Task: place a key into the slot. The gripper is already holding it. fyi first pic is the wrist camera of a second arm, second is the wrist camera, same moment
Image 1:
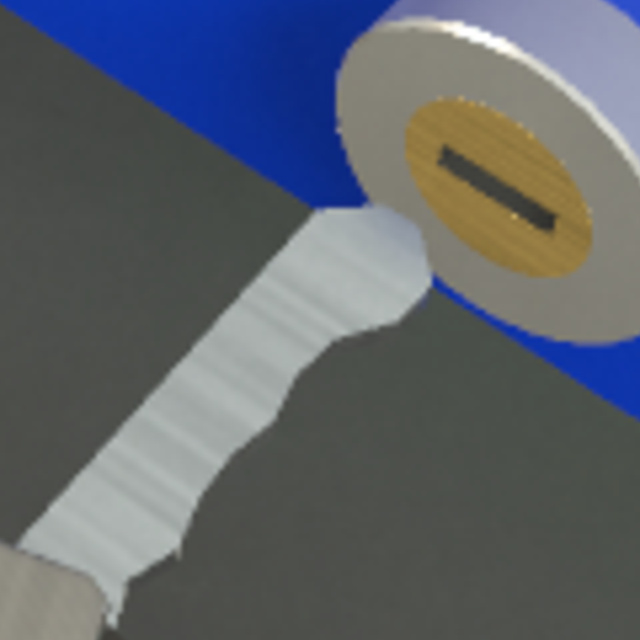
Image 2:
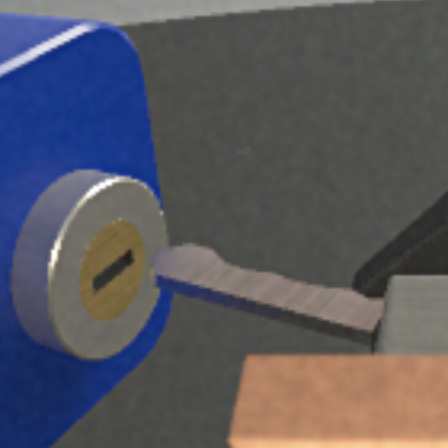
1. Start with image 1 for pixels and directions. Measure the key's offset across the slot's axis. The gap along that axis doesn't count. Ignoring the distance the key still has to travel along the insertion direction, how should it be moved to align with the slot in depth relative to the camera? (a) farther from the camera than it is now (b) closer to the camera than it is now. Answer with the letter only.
a
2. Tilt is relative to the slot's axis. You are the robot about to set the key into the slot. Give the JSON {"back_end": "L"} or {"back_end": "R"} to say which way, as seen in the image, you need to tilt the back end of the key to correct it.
{"back_end": "L"}
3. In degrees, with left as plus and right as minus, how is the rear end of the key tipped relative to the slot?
-2°
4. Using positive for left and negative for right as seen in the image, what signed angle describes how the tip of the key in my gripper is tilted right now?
2°
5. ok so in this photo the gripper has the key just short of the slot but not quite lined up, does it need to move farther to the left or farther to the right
farther to the right
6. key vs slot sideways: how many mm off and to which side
2.9 mm, left
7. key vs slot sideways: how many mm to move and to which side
2.9 mm, right
